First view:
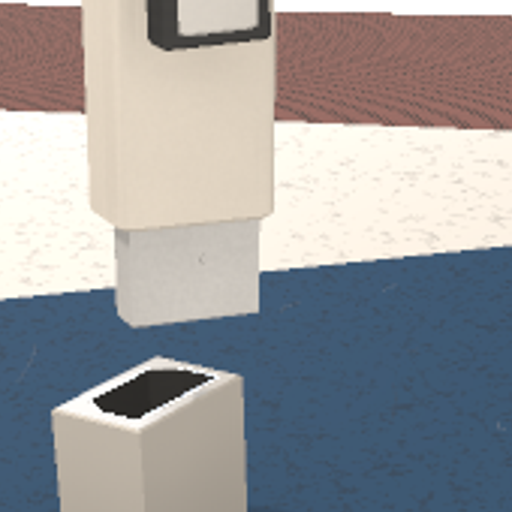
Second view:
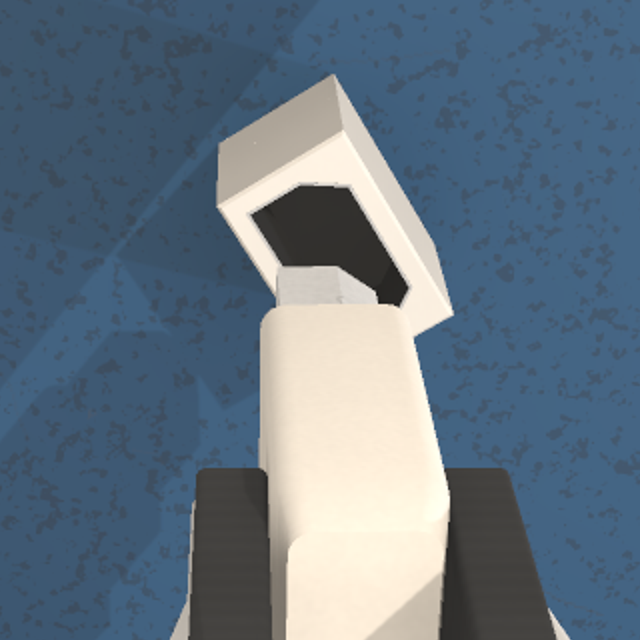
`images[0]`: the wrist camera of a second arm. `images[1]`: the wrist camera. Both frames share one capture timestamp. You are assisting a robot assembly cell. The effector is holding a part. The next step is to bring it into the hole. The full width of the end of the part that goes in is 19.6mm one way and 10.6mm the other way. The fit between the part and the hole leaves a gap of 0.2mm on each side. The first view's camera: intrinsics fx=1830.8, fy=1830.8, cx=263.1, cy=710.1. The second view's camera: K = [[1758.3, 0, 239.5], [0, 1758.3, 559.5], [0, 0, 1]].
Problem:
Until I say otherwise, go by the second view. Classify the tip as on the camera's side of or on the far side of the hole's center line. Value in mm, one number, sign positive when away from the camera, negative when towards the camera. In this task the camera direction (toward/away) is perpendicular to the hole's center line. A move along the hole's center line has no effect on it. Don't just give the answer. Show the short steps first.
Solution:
The second view: tip at (324, 349), hole at (337, 262)
The first view: tip at (183, 310), hole at (148, 391)
Let g be the gap along the axis, d the offset away from the second view's camera, and s the offset to the right in the second view
s ≈ -2.6 mm
In the second view it looks 9.0 mm out along the axis: 0.35 g + 0.94 d + 0.02 s = 9.0
In the first view it looks 11.3 mm out along the axis: 0.93 g + 0.16 d + 0.32 s = 11.3
Solving: g = 12.2 mm, d = 5.1 mm
Answer: 5.1
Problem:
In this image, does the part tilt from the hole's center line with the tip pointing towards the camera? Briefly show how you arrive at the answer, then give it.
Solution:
If it were straight, the part would be seen about 23° from end-on
It's seen about 26° from end-on
Its rear end leans 26 - 23 = 3° away from the camera, so its tip points towards the camera
Answer: yes
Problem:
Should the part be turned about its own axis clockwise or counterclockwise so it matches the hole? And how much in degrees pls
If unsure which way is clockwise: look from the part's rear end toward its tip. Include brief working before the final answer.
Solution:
Across its tip, its midline runs from (275, 349) to (372, 349)
Matched to the hole, that would run from (282, 372) to (366, 325)
So it's rolled about 32° clockwise
Answer: counterclockwise, 32°
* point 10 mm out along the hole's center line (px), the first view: (144, 326)
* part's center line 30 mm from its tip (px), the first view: (180, 96)
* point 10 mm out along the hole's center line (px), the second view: (341, 295)
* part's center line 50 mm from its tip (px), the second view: (358, 607)
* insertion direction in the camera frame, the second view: [0.00, -0.50, 0.87]
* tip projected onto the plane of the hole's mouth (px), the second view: (319, 307)
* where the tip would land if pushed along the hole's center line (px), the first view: (187, 389)
